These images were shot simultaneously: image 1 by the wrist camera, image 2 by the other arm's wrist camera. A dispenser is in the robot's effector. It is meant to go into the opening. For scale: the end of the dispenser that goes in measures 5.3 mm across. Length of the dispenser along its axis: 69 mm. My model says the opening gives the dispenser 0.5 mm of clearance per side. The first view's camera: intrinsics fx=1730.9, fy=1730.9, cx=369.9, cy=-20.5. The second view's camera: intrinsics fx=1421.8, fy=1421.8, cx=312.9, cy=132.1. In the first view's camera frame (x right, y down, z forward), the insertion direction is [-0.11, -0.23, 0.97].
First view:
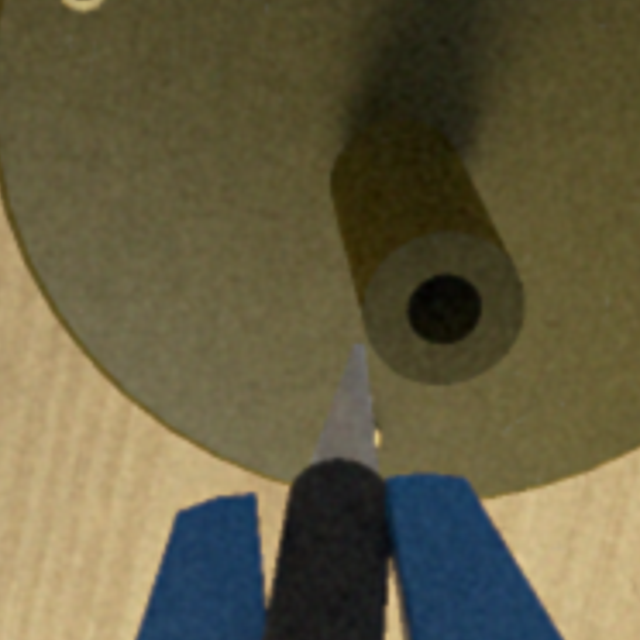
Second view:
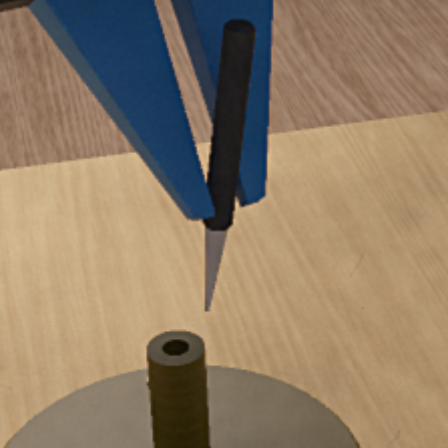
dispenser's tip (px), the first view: (358, 349)
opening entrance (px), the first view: (444, 309)
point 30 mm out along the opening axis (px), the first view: (515, 499)
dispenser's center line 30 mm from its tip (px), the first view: (332, 573)
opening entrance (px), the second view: (175, 347)
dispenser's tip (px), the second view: (207, 310)
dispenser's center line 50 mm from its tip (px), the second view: (230, 108)
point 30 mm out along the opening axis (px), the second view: (168, 235)
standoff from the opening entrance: 8.1 mm
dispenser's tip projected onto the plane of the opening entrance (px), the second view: (208, 339)
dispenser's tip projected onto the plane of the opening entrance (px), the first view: (348, 306)
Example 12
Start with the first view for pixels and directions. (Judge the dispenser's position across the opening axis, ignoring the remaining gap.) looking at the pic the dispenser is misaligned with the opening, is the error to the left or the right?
to the left
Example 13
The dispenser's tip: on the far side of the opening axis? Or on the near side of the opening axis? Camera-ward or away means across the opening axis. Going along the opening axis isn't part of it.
near side
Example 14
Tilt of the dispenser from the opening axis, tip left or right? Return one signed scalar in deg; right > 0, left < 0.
9
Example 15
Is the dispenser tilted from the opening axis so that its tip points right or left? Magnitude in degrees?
right, 9°
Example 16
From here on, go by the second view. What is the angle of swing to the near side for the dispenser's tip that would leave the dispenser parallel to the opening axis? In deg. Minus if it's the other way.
-4
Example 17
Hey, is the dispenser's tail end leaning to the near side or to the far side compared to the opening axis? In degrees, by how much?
far side, 4°
